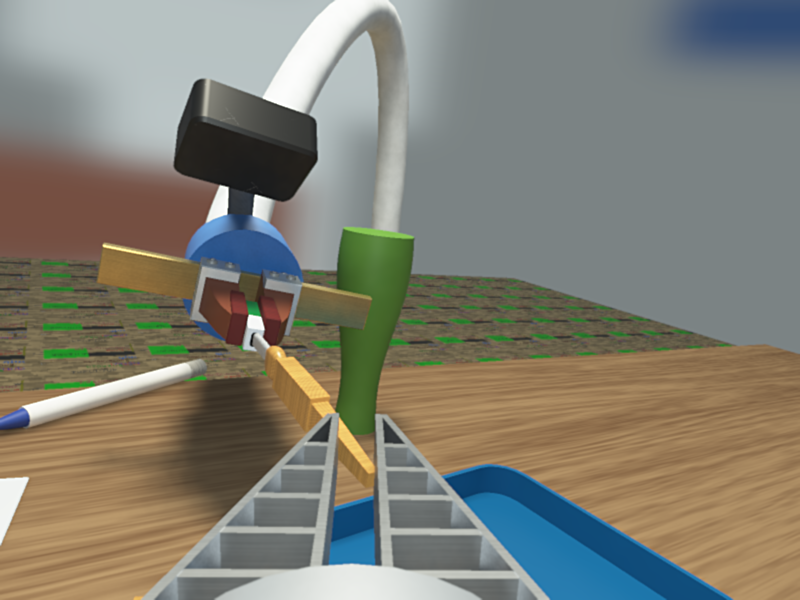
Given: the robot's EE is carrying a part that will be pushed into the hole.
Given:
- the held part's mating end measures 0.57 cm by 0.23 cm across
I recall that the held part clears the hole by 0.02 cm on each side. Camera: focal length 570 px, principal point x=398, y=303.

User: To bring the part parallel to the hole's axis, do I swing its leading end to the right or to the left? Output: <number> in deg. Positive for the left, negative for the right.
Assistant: -14
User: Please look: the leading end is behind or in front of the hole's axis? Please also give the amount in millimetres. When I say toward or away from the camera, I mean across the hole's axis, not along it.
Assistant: 2.6 mm in front
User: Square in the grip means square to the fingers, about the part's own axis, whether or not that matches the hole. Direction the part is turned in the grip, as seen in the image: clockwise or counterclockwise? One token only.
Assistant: clockwise
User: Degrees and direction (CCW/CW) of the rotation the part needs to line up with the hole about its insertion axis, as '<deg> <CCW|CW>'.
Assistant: 7 CW
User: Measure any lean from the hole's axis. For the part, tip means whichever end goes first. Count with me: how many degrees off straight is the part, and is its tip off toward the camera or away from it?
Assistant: 8 degrees, toward the camera.
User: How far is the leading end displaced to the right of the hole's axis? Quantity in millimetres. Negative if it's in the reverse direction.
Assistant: 0.8
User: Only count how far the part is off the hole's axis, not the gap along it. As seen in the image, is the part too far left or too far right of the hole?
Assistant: Too far right
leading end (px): x=255, y=339
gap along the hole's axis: 7.1 mm
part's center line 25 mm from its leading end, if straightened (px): x=261, y=367
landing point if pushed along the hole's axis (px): x=254, y=333
